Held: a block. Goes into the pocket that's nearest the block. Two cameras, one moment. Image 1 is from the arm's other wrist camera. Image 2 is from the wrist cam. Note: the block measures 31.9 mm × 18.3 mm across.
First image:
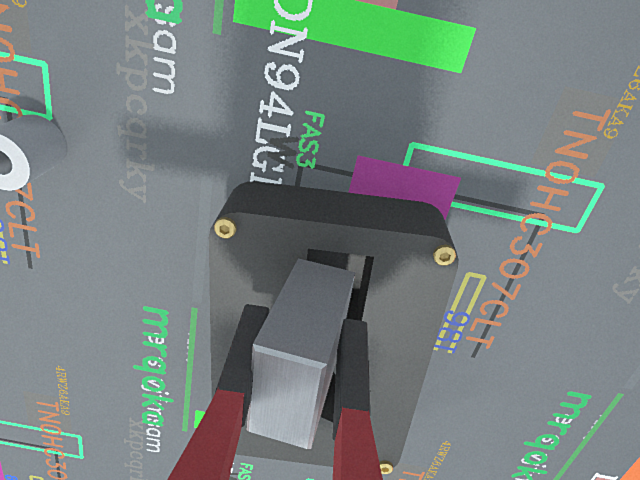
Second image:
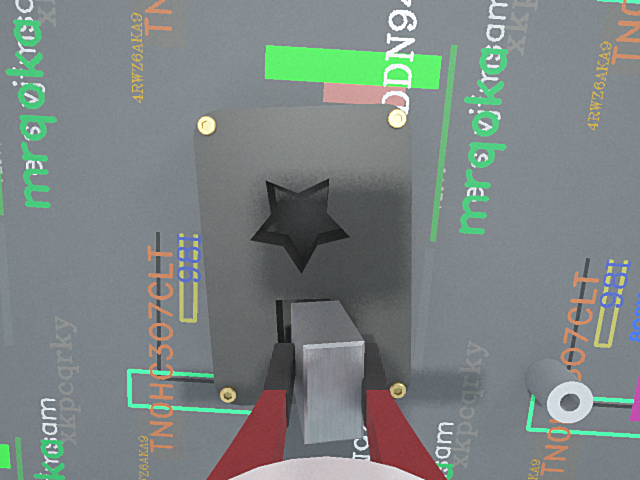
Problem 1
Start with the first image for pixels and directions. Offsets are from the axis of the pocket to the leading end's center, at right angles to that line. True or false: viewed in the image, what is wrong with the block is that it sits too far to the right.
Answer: False
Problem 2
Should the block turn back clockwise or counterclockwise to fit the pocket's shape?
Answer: counterclockwise
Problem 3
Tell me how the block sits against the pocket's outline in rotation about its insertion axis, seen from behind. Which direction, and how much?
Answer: Clockwise, 2 degrees
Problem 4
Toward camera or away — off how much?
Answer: 1.2 mm away from the camera.
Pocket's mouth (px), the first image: (334, 296)
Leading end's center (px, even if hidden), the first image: (320, 303)
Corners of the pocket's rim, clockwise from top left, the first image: (307, 248), (374, 256), (358, 340), (298, 332)
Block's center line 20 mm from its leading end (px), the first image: (304, 344)
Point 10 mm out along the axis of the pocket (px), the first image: (333, 315)
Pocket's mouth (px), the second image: (304, 341)
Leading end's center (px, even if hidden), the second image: (314, 340)
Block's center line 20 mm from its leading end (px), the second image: (323, 363)
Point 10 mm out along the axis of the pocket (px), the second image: (303, 352)
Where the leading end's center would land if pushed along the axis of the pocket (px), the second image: (315, 337)
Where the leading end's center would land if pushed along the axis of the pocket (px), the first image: (321, 298)
